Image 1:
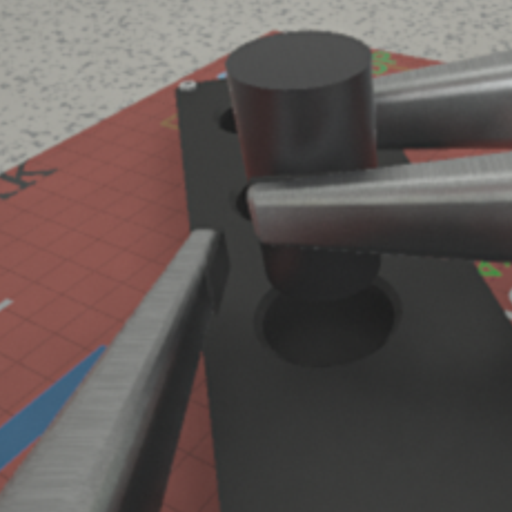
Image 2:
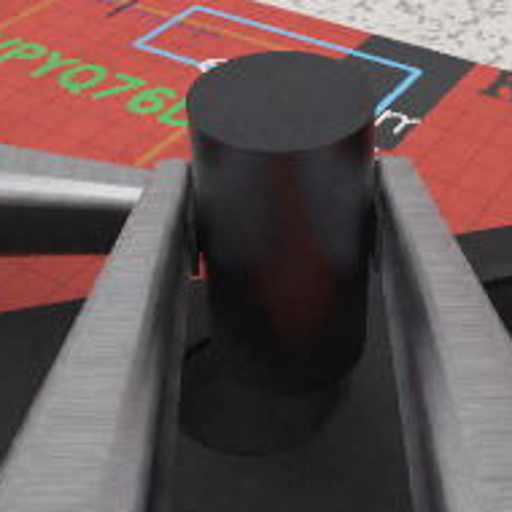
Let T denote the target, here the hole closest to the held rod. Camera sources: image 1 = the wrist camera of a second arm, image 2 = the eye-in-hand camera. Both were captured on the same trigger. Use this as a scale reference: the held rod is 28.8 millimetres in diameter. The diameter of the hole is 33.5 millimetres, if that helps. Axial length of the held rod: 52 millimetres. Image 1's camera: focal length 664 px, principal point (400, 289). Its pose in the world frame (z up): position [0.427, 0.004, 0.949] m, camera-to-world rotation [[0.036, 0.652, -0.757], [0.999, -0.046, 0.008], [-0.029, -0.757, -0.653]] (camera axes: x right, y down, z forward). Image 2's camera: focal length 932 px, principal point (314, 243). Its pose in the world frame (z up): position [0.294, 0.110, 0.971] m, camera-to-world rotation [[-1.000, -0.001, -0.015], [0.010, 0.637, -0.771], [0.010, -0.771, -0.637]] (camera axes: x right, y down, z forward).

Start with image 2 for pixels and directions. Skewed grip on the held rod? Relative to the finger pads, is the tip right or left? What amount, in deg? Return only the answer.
0 degrees

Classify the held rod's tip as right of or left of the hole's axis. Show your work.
Tip at (288, 337), hole at (255, 377)
Gap along the axis ≈ 10.6 mm
Pushed straight in, it lands at (289, 375)
Its miss has a component of 34.2 px right
Scale that way ≈ 5.17 px/mm
Offset = 34.2 / 5.17 = 6.6 mm
Final answer: right
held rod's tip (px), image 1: (323, 262)
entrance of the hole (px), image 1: (328, 312)
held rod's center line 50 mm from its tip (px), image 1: (300, 67)
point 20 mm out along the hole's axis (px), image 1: (319, 248)
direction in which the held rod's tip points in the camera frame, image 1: [0.01, 0.75, 0.66]
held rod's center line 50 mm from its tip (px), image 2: (281, 109)
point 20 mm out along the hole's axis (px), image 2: (251, 301)
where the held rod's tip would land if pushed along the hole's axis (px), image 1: (327, 294)
